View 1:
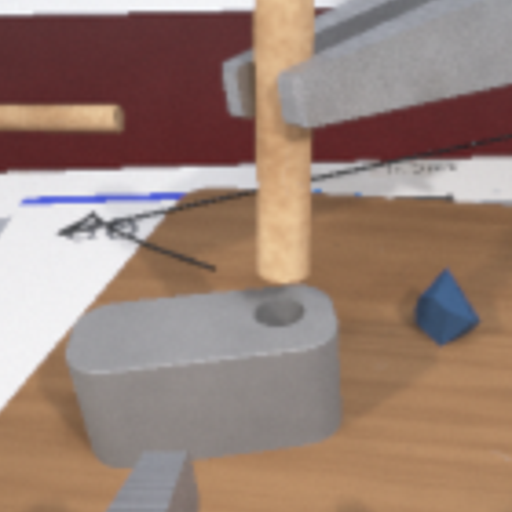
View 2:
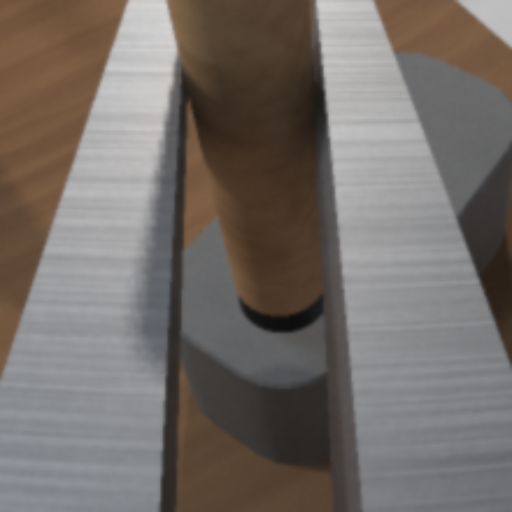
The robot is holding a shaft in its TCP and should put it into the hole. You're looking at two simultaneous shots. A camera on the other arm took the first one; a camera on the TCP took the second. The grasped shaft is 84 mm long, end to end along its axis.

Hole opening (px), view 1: (279, 312)
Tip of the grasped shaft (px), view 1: (283, 271)
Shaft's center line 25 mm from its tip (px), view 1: (284, 187)
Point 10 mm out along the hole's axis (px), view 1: (276, 283)
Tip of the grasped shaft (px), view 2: (280, 272)
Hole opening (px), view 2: (284, 293)
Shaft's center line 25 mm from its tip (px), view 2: (268, 195)
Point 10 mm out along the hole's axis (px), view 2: (279, 262)
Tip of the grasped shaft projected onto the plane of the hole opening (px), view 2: (285, 311)
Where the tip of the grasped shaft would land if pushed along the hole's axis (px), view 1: (287, 307)
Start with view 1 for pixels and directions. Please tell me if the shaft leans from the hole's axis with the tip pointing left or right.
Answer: Left
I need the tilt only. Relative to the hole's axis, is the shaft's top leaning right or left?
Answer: Right
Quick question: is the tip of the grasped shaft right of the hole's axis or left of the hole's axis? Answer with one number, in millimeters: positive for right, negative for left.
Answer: 2
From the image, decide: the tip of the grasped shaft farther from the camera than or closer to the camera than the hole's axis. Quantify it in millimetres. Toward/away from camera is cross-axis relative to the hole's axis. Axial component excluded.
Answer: 2 mm farther
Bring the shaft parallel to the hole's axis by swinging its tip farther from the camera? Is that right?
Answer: Yes
